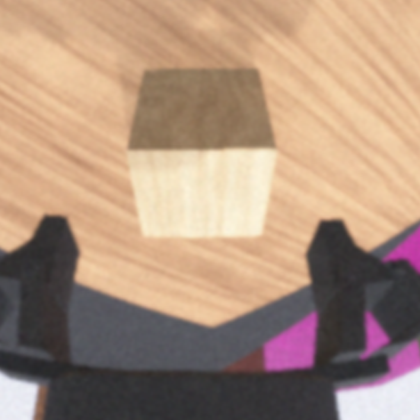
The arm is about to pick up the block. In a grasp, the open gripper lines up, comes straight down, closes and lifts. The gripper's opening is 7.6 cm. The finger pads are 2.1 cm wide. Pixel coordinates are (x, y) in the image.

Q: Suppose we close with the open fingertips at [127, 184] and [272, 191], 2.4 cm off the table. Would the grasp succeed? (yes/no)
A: yes
